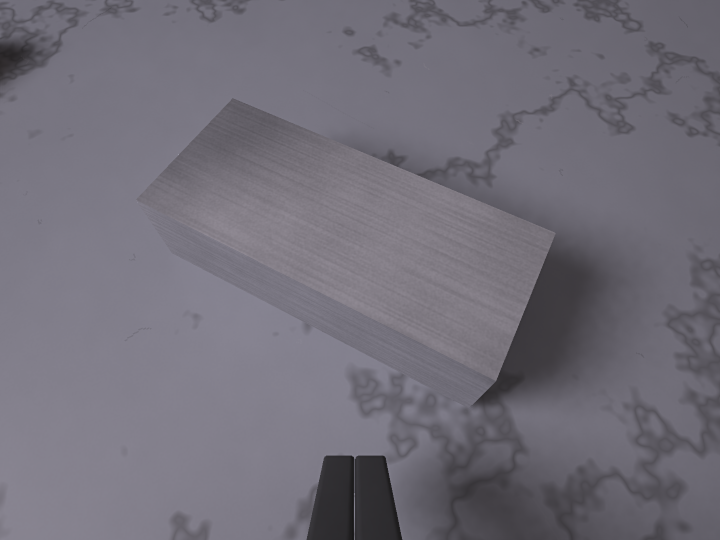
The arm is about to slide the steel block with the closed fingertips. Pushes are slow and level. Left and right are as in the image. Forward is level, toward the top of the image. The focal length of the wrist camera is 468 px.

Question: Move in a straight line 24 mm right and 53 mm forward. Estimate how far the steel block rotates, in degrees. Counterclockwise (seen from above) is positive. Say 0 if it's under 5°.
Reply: 21
